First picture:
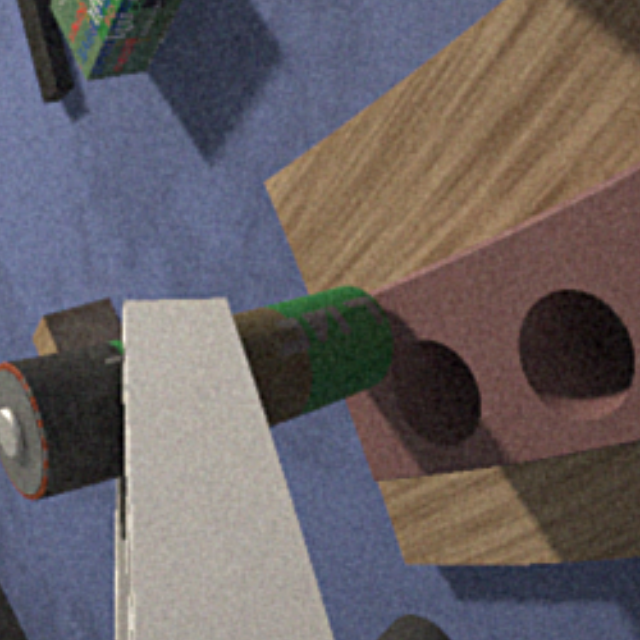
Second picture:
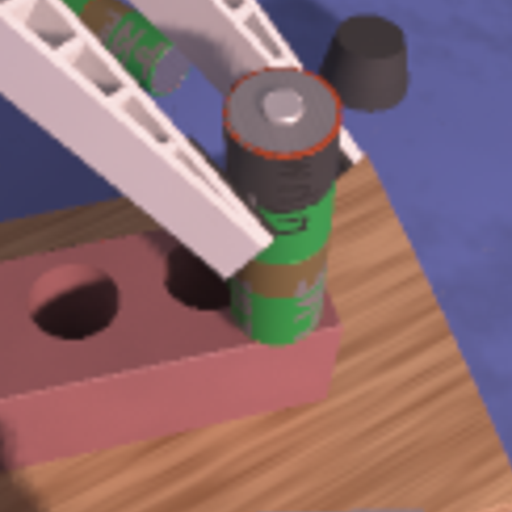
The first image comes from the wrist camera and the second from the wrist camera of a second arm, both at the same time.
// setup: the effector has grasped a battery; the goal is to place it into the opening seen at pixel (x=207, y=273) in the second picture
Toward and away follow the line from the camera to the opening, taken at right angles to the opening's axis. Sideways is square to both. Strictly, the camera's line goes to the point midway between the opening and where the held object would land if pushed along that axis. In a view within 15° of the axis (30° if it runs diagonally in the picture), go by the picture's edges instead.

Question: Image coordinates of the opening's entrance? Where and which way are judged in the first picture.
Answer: (434, 394)

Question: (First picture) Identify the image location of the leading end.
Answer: (353, 338)

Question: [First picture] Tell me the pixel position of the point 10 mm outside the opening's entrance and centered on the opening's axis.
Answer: (399, 415)

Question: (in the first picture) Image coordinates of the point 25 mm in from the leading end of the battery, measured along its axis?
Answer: (256, 369)

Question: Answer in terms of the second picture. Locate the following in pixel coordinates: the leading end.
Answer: (276, 305)

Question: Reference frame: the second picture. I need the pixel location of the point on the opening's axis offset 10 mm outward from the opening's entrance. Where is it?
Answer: (209, 247)

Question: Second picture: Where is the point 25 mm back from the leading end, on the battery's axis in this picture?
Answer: (278, 247)

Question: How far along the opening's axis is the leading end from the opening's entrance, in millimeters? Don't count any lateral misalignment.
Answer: 3.9 mm

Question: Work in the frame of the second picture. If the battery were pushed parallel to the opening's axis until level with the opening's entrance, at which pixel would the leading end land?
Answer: (275, 315)

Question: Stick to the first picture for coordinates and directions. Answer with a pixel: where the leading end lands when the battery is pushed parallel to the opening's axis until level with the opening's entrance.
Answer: (366, 331)

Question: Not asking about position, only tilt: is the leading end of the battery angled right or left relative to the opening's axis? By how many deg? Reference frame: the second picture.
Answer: 3 degrees right

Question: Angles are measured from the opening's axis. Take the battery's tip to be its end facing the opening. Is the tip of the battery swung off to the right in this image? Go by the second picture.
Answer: Yes.

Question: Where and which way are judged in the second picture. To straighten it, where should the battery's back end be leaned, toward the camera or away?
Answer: It should be leaned away from the camera.

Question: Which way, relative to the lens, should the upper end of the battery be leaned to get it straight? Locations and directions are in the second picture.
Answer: Away from the lens

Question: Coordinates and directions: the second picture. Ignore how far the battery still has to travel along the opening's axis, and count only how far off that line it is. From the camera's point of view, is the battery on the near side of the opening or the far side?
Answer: The near side.

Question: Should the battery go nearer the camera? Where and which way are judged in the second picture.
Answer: No

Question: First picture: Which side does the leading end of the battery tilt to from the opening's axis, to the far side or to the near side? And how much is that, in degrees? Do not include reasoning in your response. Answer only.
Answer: 6 degrees to the far side

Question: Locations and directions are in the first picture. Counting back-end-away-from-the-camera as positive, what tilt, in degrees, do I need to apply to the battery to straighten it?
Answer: 6 degrees

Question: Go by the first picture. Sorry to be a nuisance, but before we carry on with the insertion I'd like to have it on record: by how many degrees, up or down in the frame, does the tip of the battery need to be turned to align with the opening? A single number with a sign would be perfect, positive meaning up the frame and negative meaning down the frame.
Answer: +4°

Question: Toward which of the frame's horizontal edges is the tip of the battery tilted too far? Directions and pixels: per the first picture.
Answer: Toward the bottom edge
